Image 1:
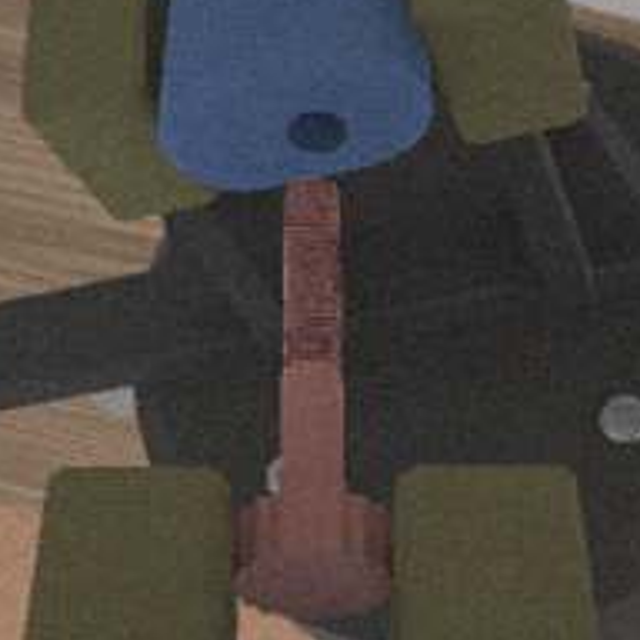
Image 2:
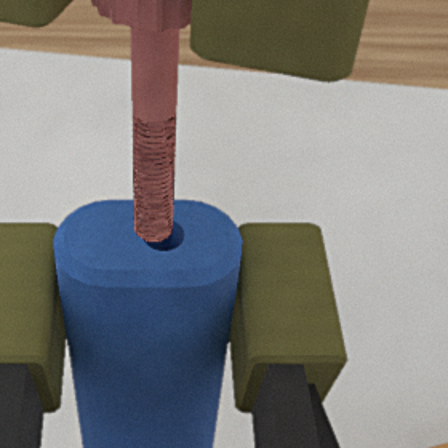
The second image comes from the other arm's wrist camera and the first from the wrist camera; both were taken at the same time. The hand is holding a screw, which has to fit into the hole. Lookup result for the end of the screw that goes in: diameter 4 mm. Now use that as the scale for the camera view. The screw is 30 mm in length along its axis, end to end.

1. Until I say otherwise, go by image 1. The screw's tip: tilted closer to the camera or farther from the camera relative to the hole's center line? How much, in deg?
0°
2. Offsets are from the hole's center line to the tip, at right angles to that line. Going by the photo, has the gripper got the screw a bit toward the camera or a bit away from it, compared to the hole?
A bit away from the camera, 2.5 mm.
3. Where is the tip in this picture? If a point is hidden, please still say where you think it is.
[312, 194]
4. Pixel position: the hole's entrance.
[317, 132]
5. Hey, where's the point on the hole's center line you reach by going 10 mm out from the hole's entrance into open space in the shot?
[317, 241]
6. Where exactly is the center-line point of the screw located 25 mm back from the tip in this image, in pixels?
[312, 509]
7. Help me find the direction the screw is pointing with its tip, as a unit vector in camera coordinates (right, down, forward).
[-0.02, -0.78, 0.62]
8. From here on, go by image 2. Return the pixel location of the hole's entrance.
[163, 234]
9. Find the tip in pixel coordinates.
[153, 227]
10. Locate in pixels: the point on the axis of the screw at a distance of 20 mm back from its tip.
[154, 64]
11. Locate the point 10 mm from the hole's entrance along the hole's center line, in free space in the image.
[165, 167]
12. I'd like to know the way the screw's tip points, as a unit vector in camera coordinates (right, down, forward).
[0.00, 0.76, 0.65]
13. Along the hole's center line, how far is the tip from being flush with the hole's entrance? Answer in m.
0.0037 m
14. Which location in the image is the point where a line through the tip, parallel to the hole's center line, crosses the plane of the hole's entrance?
[153, 251]
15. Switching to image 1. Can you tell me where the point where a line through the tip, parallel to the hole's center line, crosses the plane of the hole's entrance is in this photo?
[312, 156]
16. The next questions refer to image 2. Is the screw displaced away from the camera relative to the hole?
No
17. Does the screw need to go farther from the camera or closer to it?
Farther from the camera, by 2.3 mm.
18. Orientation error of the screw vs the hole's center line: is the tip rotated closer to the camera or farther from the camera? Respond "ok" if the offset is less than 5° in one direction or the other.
ok
